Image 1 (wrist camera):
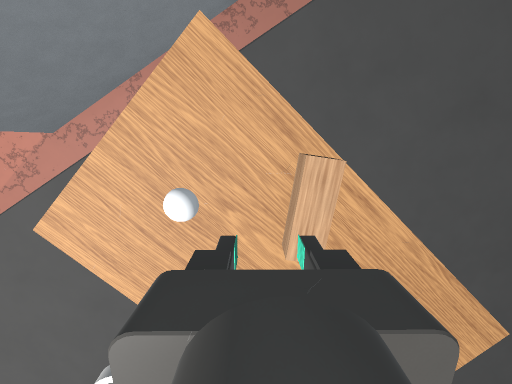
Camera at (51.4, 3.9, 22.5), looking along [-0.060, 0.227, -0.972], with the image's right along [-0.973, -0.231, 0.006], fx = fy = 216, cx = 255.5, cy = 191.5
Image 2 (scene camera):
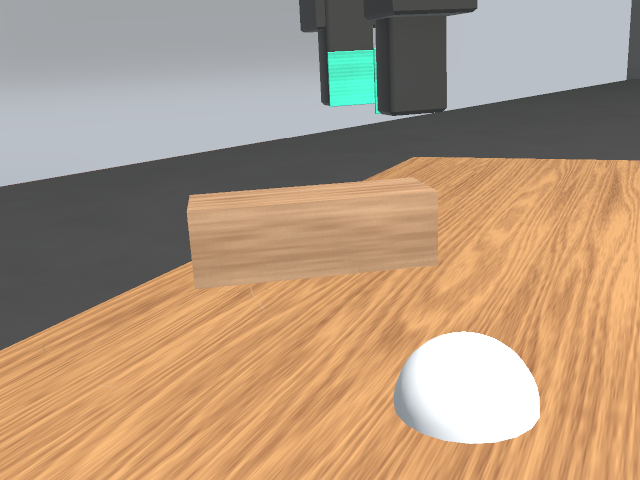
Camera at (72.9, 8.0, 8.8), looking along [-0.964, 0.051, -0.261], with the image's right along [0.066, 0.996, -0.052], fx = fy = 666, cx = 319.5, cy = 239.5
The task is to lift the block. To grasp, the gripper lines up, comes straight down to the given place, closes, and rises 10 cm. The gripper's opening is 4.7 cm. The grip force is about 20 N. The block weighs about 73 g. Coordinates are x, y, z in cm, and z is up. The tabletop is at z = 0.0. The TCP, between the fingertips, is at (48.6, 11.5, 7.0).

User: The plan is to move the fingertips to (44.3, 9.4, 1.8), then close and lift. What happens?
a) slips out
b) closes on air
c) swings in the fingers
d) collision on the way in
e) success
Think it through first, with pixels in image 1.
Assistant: Open fingertips: (288, 211) and (334, 211)
Their height above the table: 1.8 cm
Way in: clear.
The fingers overlap it by 1.5 cm from their tips.
Width at the pads: 3.8 cm
Once gripped, the pads press on it about 5° from head-on.
Weight: about 73 g
Center of mass: (310, 207), 0.3 cm horizontally from the middle of where it's gripped
The pads can hold that.
Answer: e
